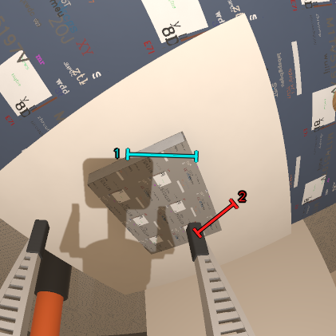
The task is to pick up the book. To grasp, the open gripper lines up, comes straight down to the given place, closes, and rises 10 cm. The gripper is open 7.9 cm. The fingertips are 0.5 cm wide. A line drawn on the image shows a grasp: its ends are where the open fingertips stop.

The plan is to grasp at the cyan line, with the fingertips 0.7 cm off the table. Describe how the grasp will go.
It slips out as the fingers close.
